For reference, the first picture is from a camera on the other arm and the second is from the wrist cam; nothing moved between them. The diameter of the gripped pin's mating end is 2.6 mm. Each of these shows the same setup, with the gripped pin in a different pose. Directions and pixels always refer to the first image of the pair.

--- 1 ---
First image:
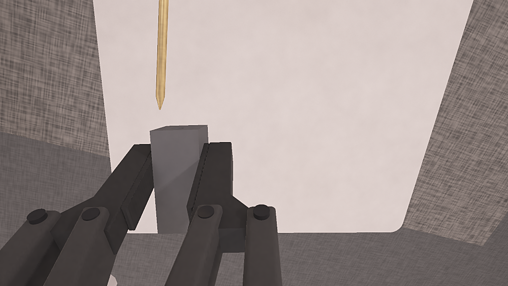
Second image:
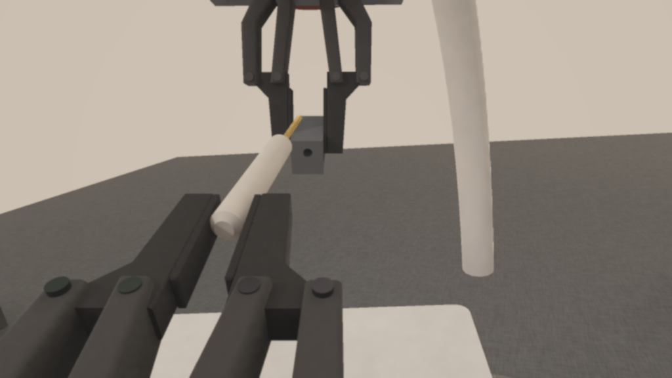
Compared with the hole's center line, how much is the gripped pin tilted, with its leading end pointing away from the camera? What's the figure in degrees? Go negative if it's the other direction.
4
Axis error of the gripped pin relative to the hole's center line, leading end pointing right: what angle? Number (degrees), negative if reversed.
-6
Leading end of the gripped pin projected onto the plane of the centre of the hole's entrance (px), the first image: (161, 135)

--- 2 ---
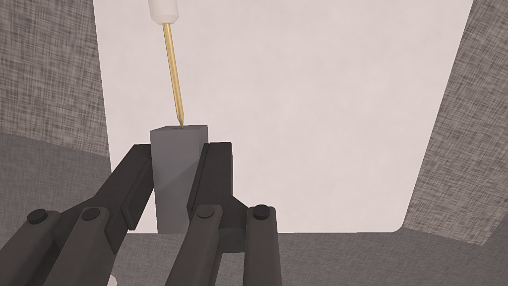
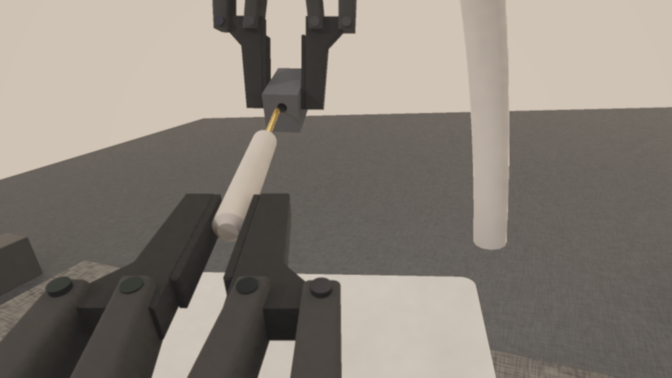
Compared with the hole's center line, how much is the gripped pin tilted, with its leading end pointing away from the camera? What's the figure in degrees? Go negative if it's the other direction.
3
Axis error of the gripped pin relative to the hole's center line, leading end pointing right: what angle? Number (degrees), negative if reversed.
5
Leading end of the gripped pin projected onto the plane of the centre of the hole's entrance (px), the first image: (182, 128)

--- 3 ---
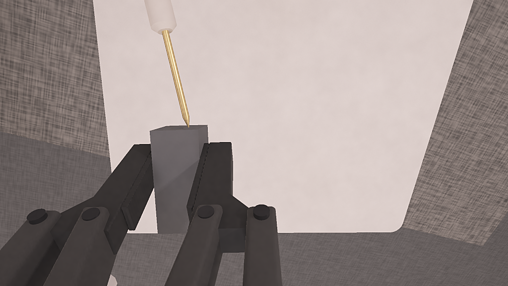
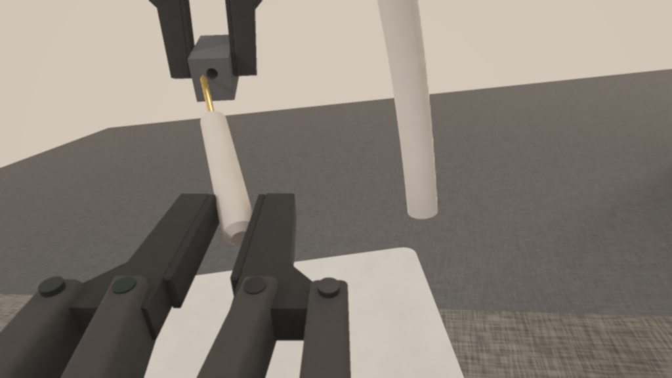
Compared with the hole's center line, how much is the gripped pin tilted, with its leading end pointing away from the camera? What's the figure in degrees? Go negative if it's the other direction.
-10
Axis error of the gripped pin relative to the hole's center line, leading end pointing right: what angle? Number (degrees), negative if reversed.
10
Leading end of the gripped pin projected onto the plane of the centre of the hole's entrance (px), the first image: (188, 127)

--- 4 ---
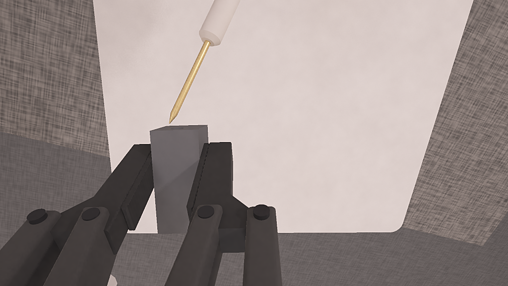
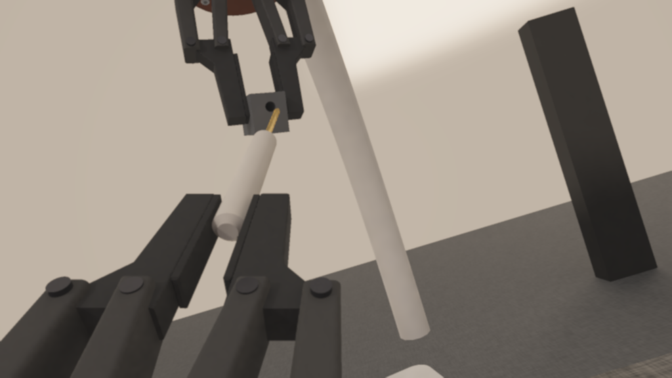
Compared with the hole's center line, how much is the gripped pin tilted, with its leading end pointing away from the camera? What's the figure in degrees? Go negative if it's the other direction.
-15
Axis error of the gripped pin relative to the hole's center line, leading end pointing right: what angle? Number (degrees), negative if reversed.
-28
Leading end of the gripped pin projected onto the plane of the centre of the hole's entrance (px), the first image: (169, 128)
